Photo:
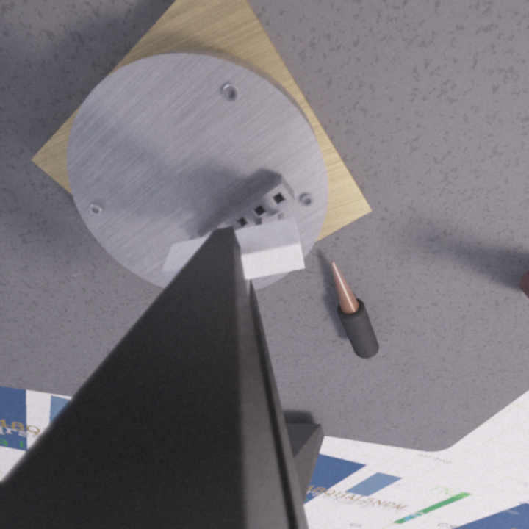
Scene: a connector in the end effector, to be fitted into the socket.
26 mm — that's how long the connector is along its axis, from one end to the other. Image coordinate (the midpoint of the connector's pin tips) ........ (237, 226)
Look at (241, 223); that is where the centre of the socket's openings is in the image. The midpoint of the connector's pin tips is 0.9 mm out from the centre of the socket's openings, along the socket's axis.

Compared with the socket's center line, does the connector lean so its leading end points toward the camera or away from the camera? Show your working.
If it were straight, the connector would be seen about 31° from end-on
It's seen about 29° from end-on
Its rear end leans 31 - 29 = 2° toward the camera, so its leading end points away from the camera
So: away
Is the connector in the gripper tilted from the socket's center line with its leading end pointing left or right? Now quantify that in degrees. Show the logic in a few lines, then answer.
Leading end at (237, 226)
10 mm back along its center line: (236, 240)
If it were straight, that would be at (235, 241)
The difference has a component of 0.9 px right
At about 3.01 px/mm, that's 0.9 / 3.01 = 0.3 mm
Its rear end leans asin(0.3 / 10) = 2° that way, so its leading end points left
So: left, 2 degrees
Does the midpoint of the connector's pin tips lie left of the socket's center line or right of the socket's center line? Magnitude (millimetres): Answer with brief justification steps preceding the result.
Leading end at (237, 226), socket at (241, 223)
Gap along the axis ≈ 0.9 mm
Pushed straight in, it lands at (237, 224)
Its miss has a component of 3.5 px left
Scale that way ≈ 2.79 px/mm
Offset = 3.5 / 2.79 = 1.3 mm
So: left, 1.3 mm
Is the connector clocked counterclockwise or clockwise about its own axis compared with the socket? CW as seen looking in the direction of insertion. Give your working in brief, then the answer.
Across its leading end, its midline runs from (192, 236) to (284, 215)
Matched to the socket, that would run from (202, 250) to (277, 199)
So it's rolled about 23° clockwise
So: clockwise
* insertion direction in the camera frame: [0.03, -0.61, 0.80]
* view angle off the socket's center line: 31 degrees
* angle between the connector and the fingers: 0 degrees
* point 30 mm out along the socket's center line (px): (233, 276)
